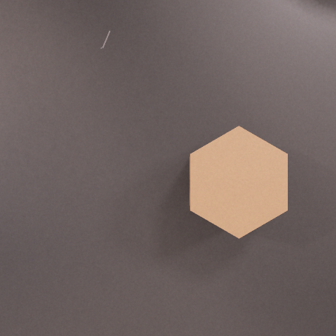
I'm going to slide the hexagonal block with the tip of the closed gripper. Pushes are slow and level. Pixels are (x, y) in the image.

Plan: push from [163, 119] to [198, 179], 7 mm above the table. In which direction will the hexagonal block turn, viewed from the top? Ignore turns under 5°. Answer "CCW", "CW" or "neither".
CCW
